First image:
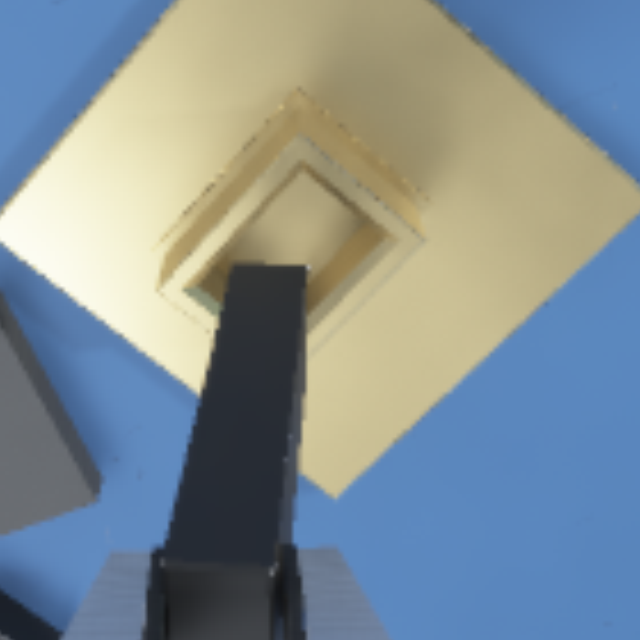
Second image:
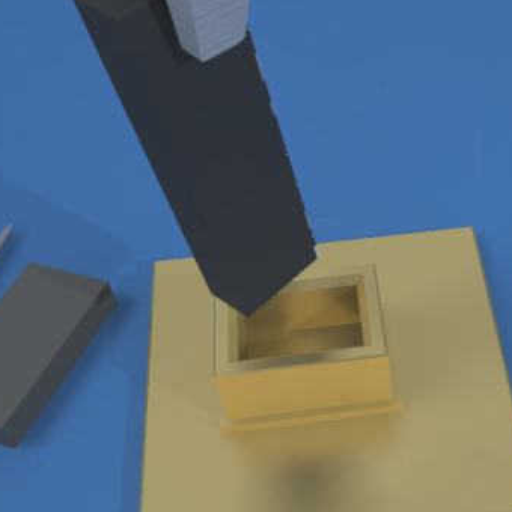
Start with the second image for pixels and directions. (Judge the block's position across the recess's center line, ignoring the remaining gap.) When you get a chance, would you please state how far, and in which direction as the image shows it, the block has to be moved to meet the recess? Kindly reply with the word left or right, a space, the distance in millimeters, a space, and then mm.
right 4.7 mm
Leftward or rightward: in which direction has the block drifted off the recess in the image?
Leftward
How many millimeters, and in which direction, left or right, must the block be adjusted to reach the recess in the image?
4.7 mm, right
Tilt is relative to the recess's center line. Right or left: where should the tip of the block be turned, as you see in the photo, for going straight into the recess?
left
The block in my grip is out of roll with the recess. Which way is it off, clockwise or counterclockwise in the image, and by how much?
Counterclockwise, by 41°.
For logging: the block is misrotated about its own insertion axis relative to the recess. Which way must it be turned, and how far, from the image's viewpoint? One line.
clockwise 41 degrees
